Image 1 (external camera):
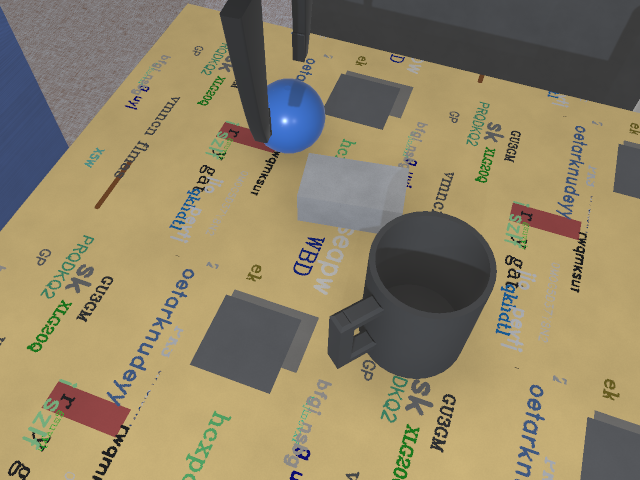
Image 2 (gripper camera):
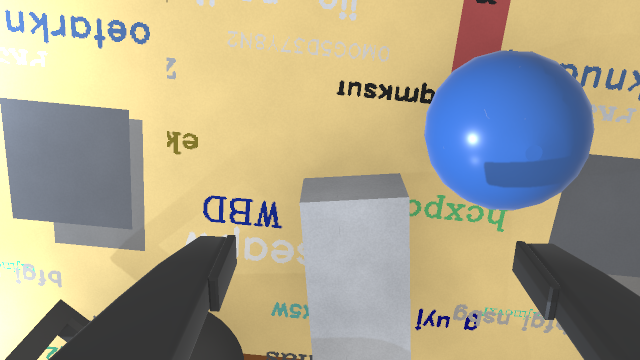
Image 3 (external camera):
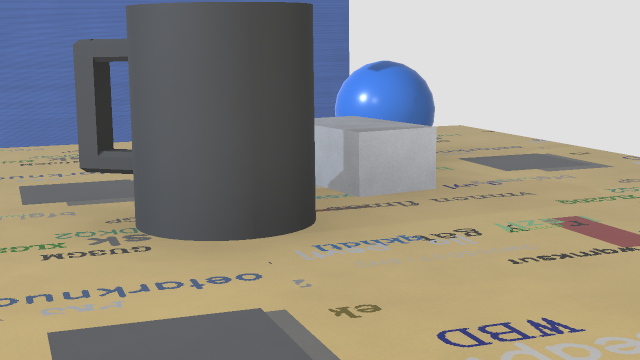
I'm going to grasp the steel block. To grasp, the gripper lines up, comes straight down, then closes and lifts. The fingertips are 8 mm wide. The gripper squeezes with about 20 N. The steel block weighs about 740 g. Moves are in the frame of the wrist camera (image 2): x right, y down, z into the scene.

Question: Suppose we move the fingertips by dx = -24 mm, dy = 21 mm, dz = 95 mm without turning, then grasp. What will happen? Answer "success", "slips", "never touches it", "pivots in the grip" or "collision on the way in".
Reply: collision on the way in

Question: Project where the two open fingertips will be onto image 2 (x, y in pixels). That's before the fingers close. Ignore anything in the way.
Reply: (217, 268) and (376, 272)

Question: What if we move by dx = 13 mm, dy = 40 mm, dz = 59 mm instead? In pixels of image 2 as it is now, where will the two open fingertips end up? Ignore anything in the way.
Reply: (299, 337) and (488, 342)

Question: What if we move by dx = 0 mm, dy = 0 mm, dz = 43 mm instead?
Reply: (257, 231) and (464, 236)
